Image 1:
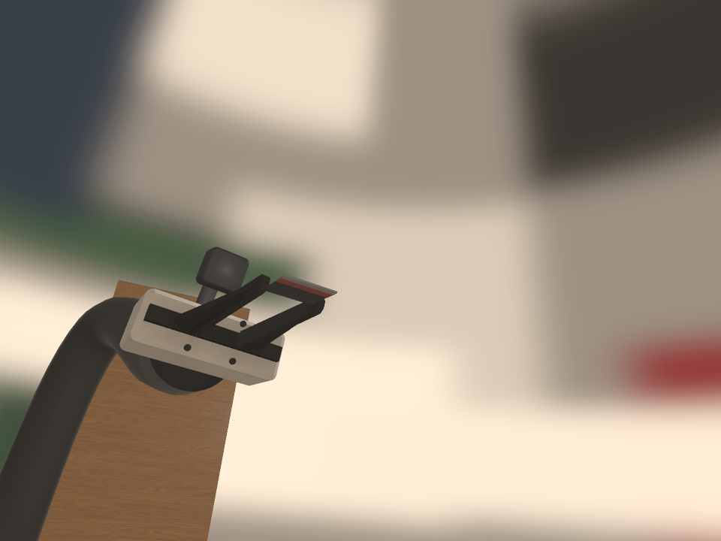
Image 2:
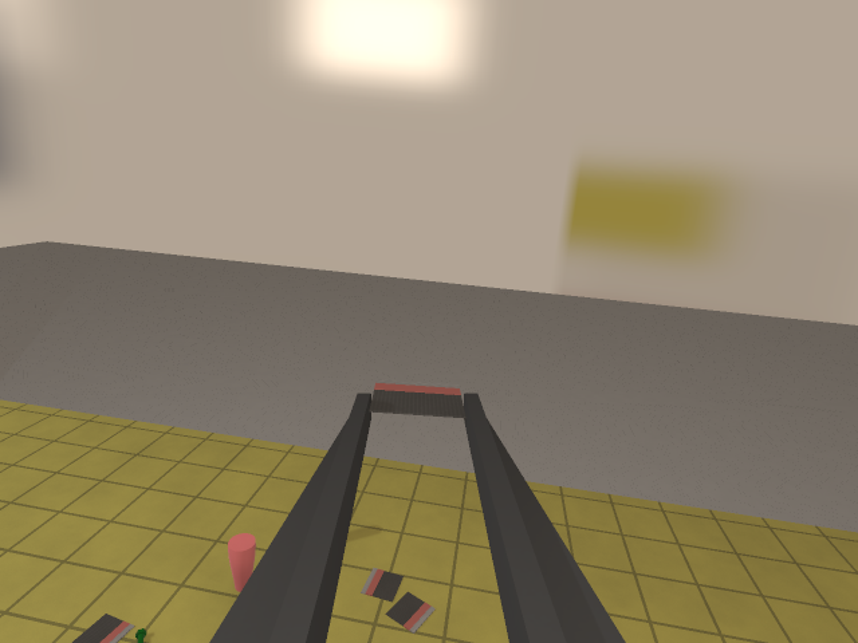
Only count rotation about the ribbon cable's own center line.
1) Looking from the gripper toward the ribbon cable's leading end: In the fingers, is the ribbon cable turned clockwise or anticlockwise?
clockwise
